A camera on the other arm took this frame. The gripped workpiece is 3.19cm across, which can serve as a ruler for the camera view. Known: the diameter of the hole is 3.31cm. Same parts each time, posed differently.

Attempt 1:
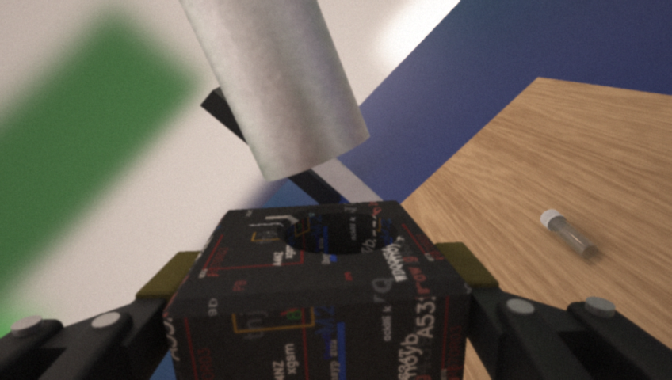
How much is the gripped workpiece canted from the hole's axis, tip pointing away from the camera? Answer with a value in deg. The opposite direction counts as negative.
-3
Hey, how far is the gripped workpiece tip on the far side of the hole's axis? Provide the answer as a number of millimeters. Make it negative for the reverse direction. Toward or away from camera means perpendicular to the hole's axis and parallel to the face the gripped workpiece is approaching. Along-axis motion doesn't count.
3
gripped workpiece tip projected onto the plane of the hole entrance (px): [320, 222]

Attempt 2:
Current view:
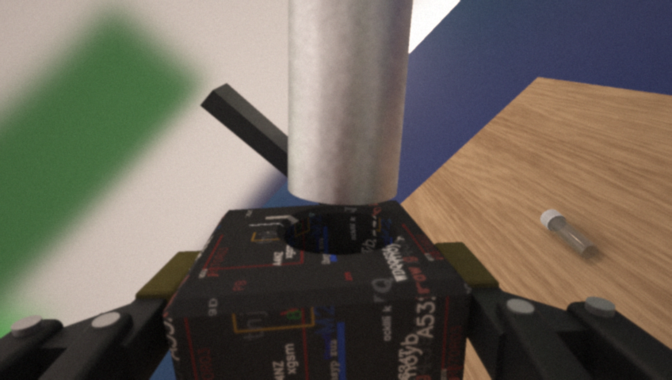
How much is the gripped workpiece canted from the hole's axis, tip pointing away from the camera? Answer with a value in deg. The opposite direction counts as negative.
-1
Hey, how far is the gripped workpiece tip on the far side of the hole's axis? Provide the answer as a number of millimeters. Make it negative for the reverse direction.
4
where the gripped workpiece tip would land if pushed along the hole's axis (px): [343, 219]
